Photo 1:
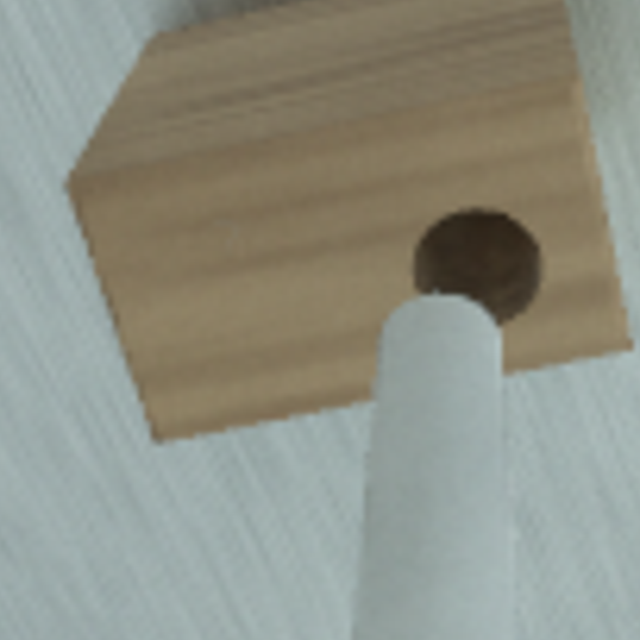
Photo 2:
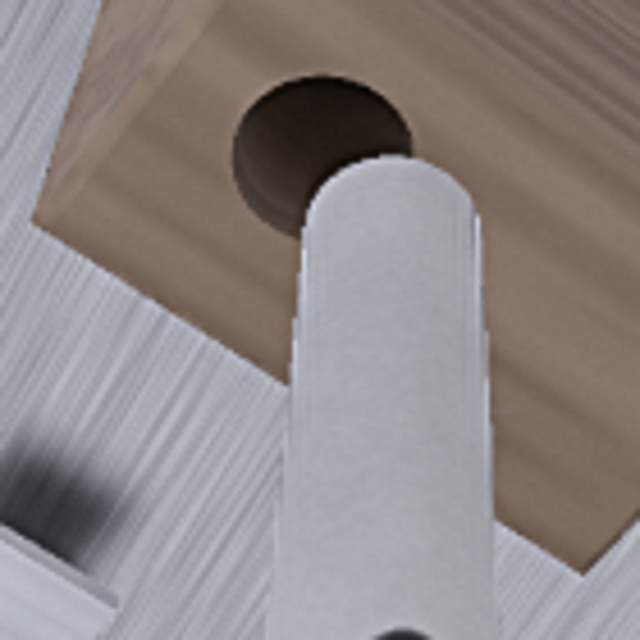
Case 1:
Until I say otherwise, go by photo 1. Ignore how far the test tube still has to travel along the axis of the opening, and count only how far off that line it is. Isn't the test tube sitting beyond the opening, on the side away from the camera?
Yes
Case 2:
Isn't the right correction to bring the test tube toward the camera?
Yes
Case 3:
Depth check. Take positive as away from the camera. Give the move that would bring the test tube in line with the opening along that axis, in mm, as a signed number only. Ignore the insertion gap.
-3.2
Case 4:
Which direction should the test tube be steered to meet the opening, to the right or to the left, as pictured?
It should be steered to the right.
